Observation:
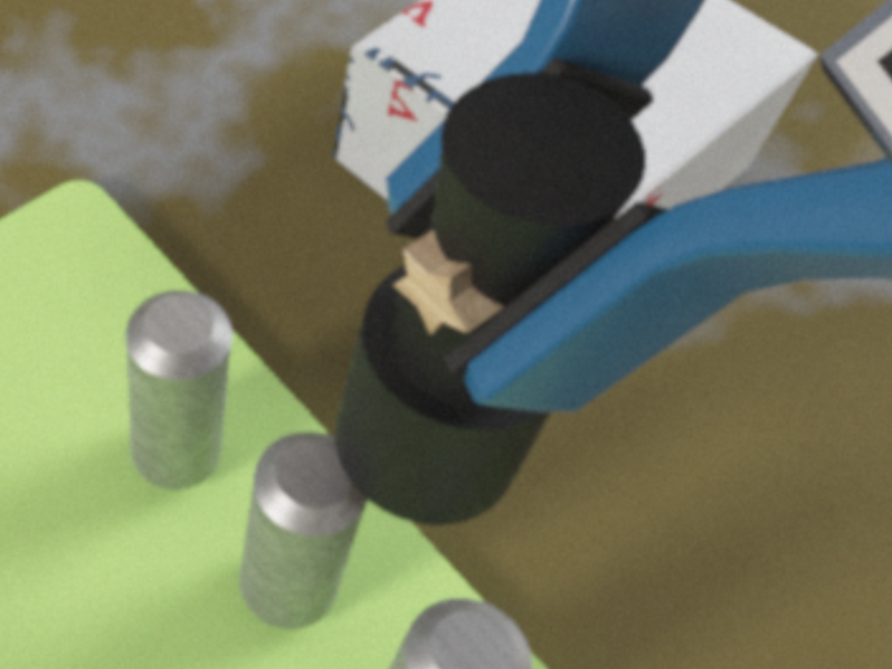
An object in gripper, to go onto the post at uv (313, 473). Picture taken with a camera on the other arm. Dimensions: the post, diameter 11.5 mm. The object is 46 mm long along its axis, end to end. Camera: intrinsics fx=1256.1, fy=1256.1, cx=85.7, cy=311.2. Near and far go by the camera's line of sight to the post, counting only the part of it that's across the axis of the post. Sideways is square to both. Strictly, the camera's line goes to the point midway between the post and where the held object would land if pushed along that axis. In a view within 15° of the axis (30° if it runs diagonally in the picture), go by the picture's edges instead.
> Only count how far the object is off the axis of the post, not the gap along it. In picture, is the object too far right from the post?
Yes
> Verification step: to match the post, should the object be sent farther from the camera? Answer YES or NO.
NO
